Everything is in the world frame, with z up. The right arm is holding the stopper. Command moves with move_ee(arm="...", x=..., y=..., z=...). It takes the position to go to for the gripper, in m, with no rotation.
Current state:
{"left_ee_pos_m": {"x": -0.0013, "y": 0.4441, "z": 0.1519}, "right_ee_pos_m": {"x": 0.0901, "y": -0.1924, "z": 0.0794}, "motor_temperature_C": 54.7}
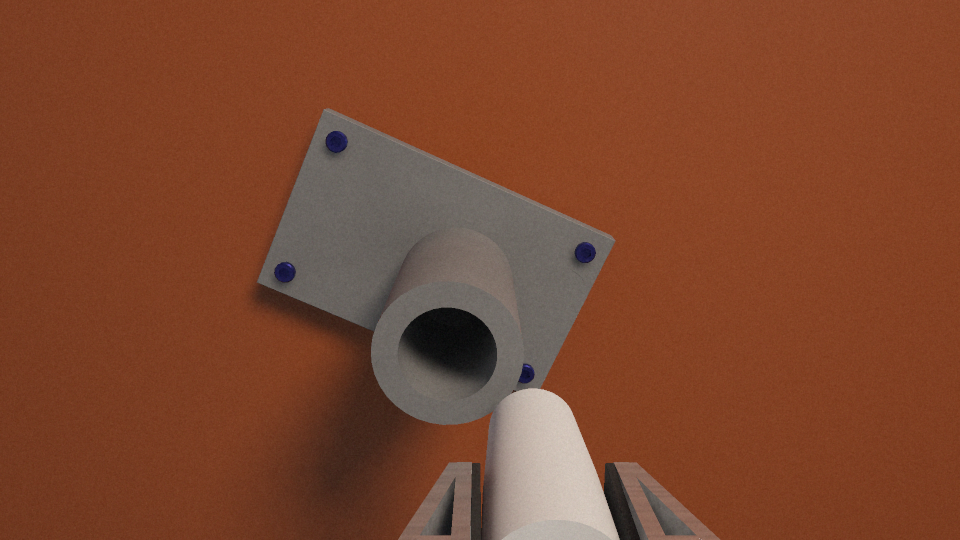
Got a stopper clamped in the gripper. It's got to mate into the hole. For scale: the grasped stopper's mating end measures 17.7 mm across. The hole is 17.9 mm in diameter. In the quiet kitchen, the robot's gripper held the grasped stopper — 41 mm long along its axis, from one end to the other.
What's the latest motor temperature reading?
54.7 C
